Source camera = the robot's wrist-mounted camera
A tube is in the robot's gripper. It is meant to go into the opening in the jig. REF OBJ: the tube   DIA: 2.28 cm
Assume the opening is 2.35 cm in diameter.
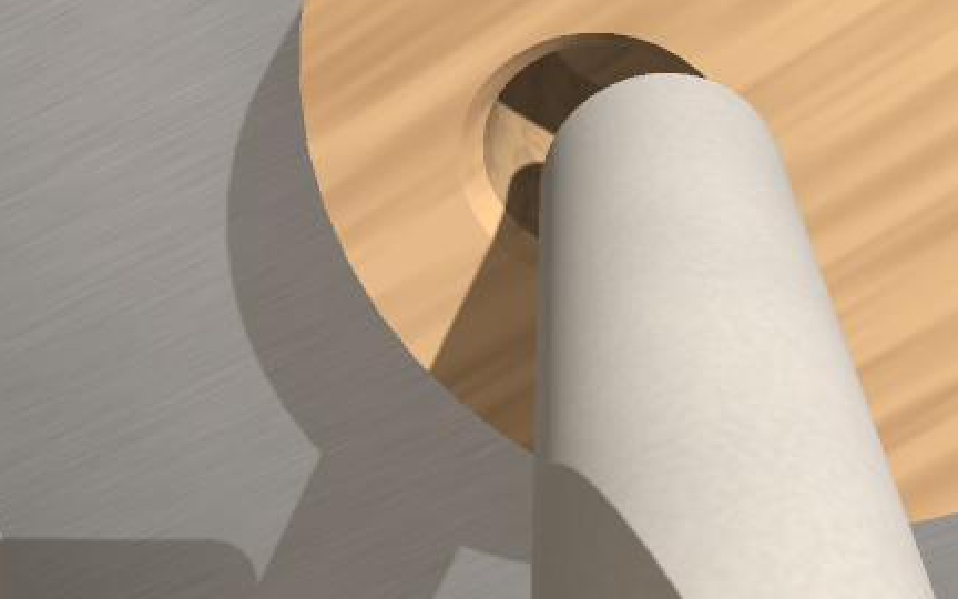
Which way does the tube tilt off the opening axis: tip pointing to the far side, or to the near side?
far side

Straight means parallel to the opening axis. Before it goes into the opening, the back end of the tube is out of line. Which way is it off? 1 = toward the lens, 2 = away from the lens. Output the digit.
1

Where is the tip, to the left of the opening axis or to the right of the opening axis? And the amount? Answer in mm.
6 mm right

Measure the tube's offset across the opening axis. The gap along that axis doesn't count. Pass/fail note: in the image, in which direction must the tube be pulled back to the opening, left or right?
Left

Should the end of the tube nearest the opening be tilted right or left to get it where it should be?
right
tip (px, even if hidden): (662, 182)
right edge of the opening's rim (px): (719, 184)
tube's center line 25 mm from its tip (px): (683, 315)
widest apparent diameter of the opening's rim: 243 px
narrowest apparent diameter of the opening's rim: 214 px
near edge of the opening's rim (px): (620, 54)
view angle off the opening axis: 29°
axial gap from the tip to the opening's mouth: 3 mm
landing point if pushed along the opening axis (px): (664, 166)
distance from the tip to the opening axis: 6 mm
